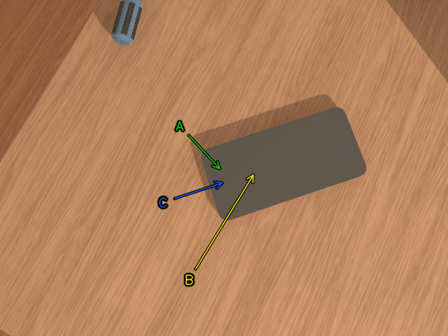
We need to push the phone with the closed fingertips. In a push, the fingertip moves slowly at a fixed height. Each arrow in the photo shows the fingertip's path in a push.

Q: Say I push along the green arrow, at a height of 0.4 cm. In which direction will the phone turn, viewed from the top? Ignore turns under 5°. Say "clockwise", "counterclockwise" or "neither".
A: counterclockwise
